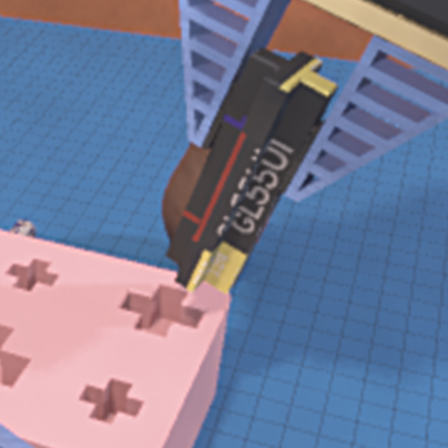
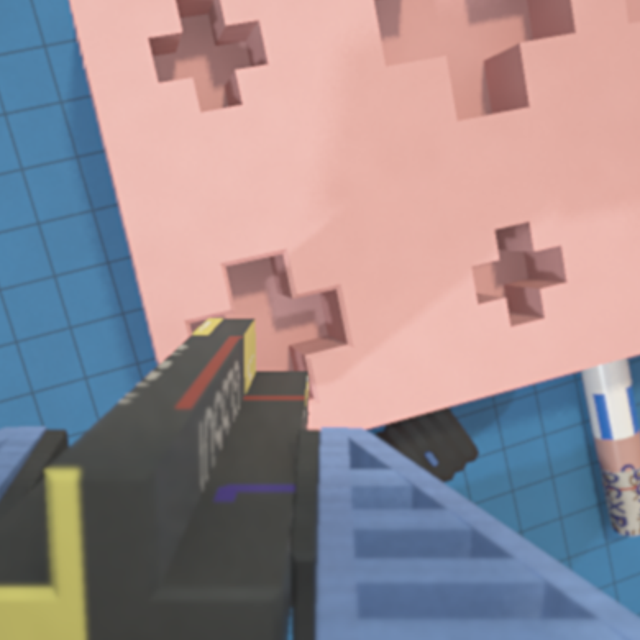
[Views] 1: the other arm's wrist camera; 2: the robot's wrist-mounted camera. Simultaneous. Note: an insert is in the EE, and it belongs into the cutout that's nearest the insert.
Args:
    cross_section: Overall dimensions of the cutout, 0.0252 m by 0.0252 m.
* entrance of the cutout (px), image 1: x=162, y=308
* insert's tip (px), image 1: x=199, y=271
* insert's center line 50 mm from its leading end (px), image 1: x=262, y=138
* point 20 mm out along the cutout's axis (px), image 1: x=167, y=257
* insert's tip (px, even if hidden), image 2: x=234, y=391
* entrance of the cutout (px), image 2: x=271, y=334
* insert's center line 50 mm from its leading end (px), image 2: x=170, y=516
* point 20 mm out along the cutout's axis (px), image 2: x=296, y=350
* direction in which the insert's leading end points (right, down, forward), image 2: [0.00, -0.16, 0.99]
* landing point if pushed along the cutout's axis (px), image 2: x=222, y=376
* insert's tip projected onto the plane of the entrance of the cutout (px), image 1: x=195, y=306

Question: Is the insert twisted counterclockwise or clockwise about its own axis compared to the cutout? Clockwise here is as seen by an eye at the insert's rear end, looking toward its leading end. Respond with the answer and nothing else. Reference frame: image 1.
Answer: clockwise

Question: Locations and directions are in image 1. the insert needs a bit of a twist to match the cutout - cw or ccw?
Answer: ccw

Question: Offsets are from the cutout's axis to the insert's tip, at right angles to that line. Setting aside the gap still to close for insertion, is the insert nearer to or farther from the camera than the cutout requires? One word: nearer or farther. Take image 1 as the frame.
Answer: farther

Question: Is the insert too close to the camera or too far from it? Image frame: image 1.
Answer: Too far

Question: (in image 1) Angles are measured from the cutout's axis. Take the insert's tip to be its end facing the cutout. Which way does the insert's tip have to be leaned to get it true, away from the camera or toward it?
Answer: Toward

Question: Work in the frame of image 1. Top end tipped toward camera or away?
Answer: toward
